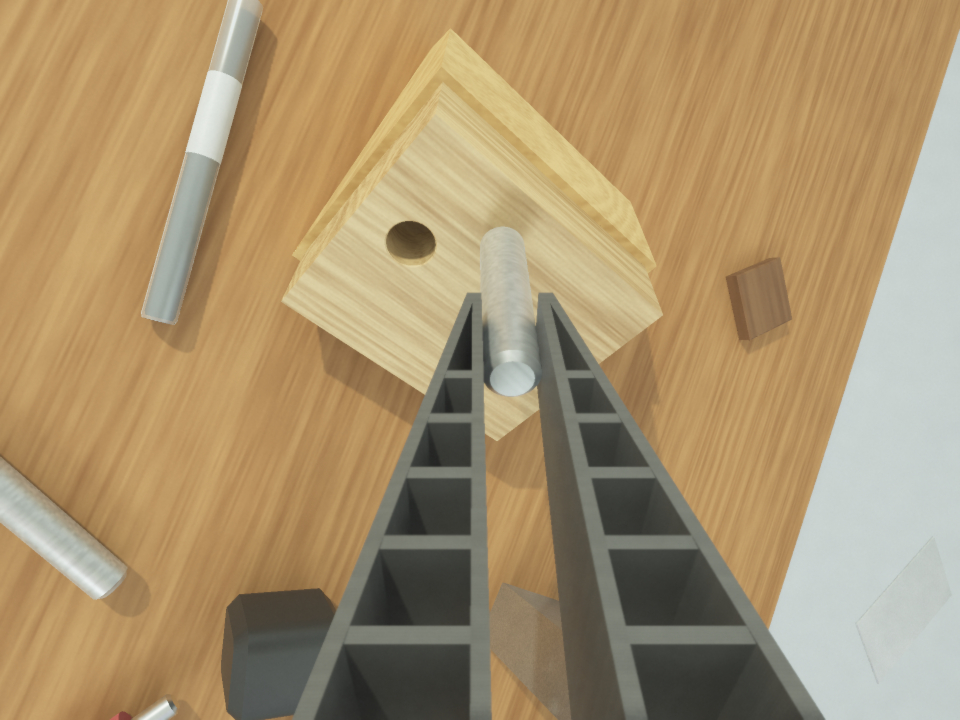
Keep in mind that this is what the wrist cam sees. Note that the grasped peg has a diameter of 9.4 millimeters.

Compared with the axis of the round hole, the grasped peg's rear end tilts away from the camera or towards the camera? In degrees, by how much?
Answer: Towards, 1.5 degrees
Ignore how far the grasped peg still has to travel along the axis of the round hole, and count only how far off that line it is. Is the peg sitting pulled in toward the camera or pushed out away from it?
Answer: Pulled in toward the camera, 4.8 mm.
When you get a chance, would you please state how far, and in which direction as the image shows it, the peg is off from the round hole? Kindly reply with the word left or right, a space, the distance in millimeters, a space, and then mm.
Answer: right 19.7 mm
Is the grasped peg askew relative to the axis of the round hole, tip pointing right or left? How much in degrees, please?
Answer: Left, 1.1 degrees
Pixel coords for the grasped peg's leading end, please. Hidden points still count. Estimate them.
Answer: (501, 244)
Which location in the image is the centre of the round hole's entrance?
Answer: (410, 244)
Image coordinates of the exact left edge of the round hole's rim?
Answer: (385, 241)
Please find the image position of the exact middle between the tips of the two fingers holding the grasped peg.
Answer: (508, 325)
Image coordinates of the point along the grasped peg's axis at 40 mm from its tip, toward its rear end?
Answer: (510, 357)
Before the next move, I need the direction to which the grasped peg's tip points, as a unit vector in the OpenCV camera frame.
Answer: [0.00, -0.60, 0.80]
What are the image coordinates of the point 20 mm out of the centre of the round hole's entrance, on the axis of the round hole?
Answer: (400, 293)
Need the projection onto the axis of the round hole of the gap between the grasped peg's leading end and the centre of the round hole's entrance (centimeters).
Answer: 0.47 cm
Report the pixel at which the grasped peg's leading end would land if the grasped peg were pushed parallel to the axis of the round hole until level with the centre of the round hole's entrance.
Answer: (501, 234)
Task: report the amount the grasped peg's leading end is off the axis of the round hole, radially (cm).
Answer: 2.03 cm
